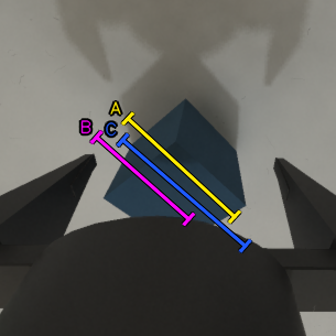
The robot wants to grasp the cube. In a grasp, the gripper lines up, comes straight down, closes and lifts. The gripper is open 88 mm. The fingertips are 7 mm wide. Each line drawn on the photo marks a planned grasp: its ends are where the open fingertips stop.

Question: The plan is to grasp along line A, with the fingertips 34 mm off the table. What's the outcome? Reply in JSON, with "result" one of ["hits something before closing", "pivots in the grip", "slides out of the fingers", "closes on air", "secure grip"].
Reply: {"result": "secure grip"}
